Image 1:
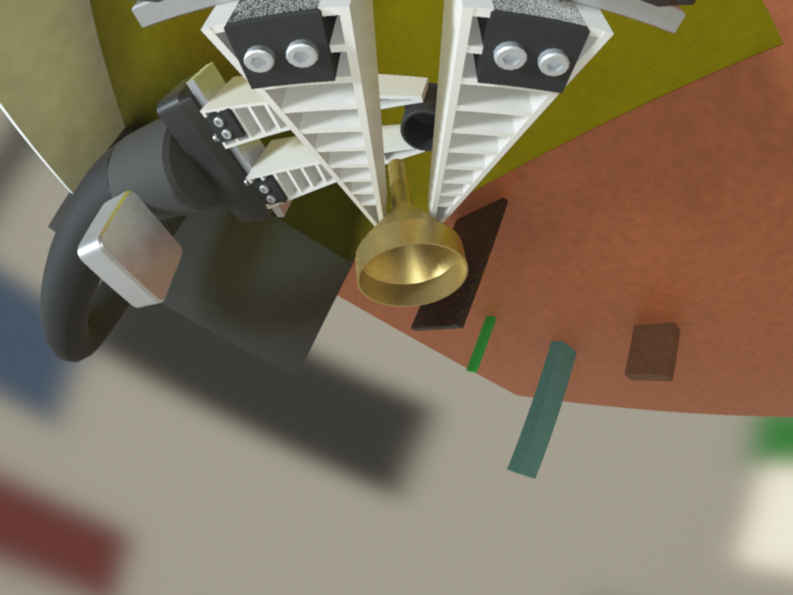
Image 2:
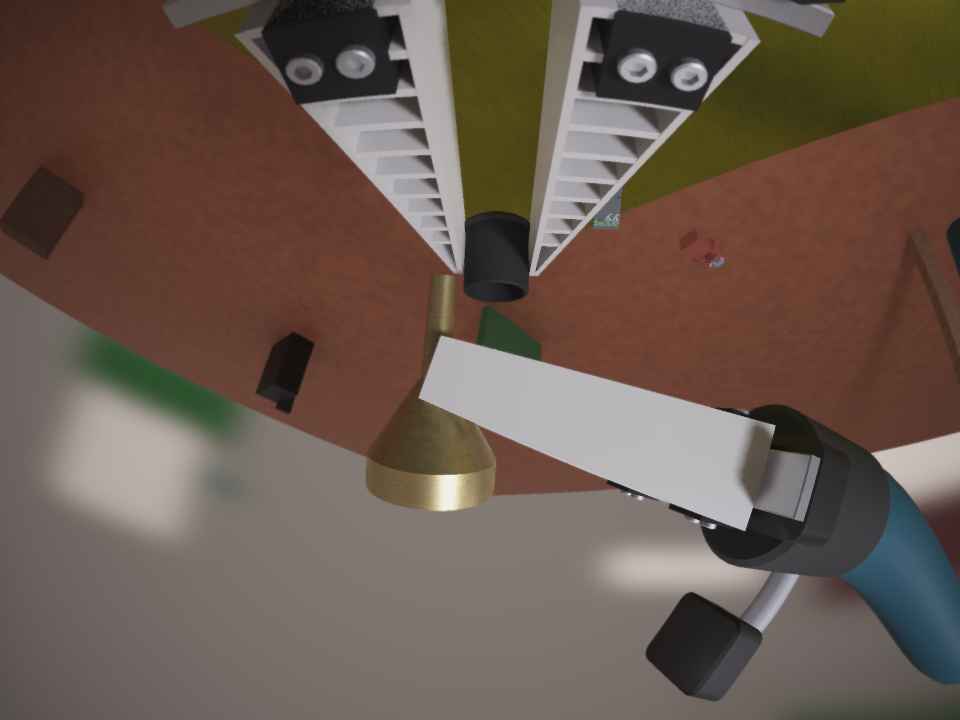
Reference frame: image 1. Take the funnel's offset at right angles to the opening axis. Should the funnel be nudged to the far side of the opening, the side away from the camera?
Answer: No
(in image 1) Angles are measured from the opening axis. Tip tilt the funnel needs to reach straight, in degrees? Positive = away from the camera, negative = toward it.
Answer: -3.2°
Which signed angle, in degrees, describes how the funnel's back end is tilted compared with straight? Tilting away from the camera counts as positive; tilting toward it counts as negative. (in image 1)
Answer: -3.2°
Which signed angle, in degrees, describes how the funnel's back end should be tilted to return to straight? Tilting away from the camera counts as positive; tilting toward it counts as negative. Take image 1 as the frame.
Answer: +3.2°
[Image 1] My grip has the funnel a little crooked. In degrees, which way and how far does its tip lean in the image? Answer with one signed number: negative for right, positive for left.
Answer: 14.1°
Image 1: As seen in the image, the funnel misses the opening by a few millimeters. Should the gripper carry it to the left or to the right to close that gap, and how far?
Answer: To the right, 9.1 mm
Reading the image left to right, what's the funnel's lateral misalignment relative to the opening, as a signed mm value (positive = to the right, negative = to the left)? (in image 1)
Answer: -9.1 mm
